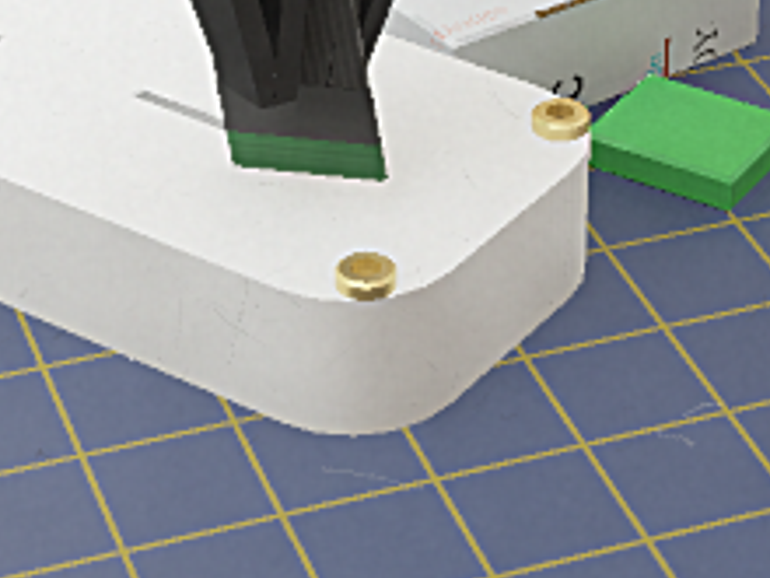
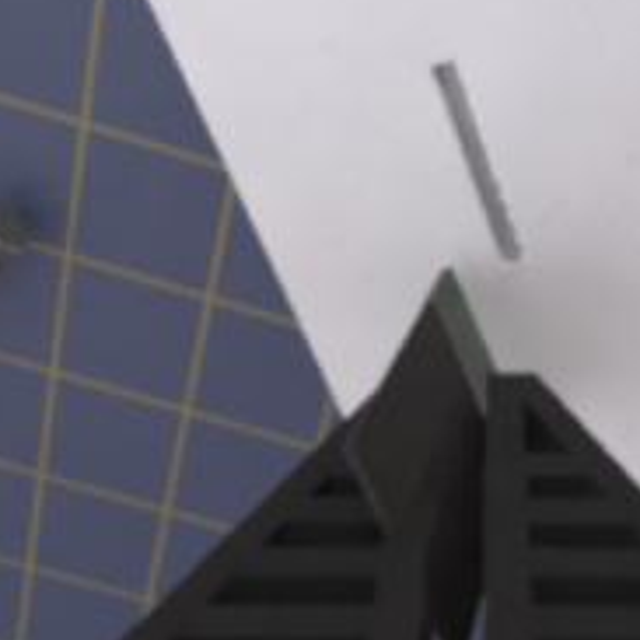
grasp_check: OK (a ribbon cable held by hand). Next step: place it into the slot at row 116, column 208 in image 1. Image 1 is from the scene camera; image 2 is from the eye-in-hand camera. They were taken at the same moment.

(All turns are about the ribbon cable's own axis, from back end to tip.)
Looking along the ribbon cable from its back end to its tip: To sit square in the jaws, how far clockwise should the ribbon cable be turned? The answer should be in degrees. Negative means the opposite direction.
23
